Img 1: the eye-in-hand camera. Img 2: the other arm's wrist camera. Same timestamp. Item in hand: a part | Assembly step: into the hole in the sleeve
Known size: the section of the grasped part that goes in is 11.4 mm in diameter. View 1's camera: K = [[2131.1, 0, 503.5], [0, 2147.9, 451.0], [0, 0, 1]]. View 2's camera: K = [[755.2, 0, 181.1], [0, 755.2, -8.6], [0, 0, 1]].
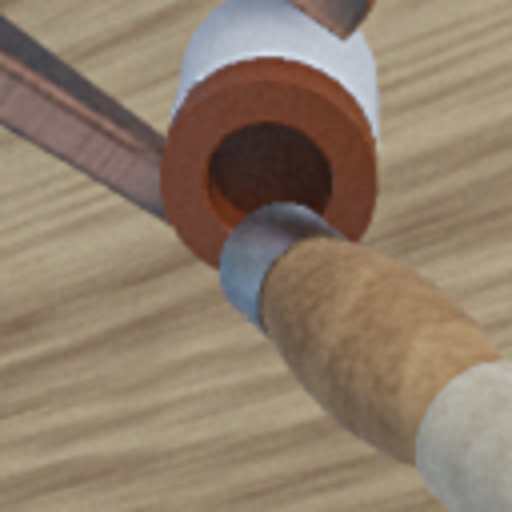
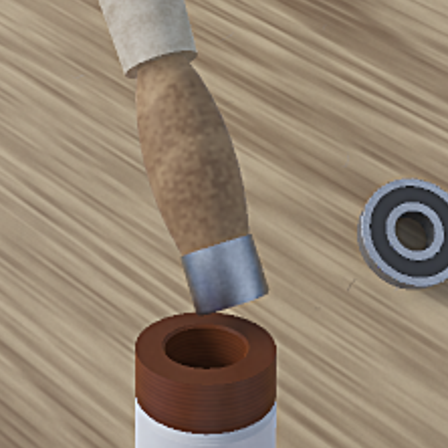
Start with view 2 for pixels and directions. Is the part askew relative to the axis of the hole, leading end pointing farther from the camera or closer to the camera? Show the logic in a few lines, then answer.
If it were straight, the part would be seen about 65° from end-on
It's seen about 87° from end-on
Its back end leans 87 - 65 = 22° farther from the camera, so its leading end points closer to the camera
=> closer
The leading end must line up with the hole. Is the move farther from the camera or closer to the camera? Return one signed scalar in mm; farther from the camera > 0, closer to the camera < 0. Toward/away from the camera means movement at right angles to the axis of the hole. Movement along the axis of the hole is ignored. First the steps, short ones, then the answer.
View 2: leading end at (233, 304), hole at (205, 345)
View 1: leading end at (272, 259), hole at (269, 185)
Let g be the gap along the axis, d the offset away from view 2's camera, and s the offset to the right in view 2
s ≈ 4.1 mm
In view 2 it looks 5.5 mm out along the axis: 0.88 g + 0.47 d - 0.01 s = 5.5
In view 1 it looks 1.1 mm across the axis (right is positive): 0.84 d - 0.54 s = 1.1
Solving: g = 4.2 mm, d = 3.9 mm
=> -3.9
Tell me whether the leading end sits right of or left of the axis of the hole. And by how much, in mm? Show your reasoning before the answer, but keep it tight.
Leading end at (233, 304), hole at (205, 345)
Gap along the axis ≈ 4.2 mm
Pushed straight in, it lands at (233, 332)
Its miss has a component of 28.0 px right
Scale that way ≈ 6.88 px/mm
Offset = 28.0 / 6.88 = 4.1 mm
=> 4.1 mm right
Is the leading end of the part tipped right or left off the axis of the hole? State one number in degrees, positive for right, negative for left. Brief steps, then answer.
Leading end at (233, 304)
30 mm back along its center line: (175, 111)
If it were straight, that would be at (234, 102)
The difference has a component of 60.1 px left
At about 6.52 px/mm, that's 60.1 / 6.52 = 9.2 mm
Its back end leans asin(9.2 / 30) = 18° that way, so its leading end points right
=> 18
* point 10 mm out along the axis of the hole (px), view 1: (264, 228)
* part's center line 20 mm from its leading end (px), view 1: (375, 344)
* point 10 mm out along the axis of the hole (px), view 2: (205, 276)
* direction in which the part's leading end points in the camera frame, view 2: [0.29, 0.90, -0.33]
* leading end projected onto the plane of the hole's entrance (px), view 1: (274, 240)
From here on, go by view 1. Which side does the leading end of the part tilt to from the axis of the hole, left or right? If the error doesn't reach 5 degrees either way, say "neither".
left
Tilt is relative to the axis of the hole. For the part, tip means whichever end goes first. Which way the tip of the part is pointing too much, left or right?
It points too much to the left.
